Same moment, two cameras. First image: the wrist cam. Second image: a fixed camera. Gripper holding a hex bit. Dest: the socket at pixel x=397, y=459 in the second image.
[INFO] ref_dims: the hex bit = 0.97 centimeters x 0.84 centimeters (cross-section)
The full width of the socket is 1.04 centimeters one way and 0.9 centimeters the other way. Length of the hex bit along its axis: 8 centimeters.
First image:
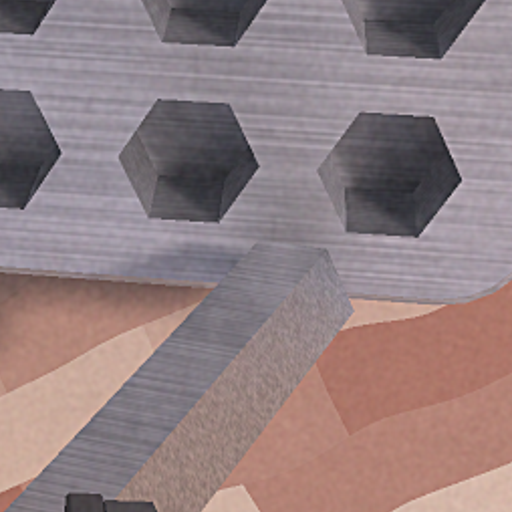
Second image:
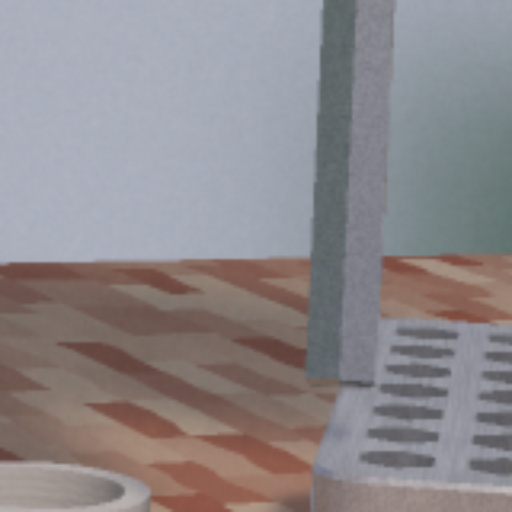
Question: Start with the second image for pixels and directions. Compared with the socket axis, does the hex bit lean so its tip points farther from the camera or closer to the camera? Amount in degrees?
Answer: Closer, 14.2°
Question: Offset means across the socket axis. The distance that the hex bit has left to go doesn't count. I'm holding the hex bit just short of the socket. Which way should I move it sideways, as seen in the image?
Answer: Right.
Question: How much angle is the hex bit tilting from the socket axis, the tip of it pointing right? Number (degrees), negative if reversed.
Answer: +0.4
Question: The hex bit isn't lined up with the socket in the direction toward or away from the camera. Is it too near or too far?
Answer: Too far
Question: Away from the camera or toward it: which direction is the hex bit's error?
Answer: Away from the camera.
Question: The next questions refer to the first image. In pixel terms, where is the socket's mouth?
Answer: (389, 175)
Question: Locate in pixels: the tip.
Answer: (289, 297)
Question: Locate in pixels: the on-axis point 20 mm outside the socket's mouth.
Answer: (396, 259)
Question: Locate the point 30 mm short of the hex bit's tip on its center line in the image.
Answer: (161, 449)
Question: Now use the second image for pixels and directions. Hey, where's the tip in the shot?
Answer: (341, 386)
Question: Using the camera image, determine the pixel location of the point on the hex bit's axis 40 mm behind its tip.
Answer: (356, 54)
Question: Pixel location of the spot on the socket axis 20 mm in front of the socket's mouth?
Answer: (406, 294)
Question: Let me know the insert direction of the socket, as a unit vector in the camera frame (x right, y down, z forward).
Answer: [-0.07, 0.96, 0.28]
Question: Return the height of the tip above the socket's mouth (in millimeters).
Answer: 7 mm
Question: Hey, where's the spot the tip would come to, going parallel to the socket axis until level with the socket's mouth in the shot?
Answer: (338, 444)
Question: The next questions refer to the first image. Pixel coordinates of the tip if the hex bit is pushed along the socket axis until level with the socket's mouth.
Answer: (290, 267)
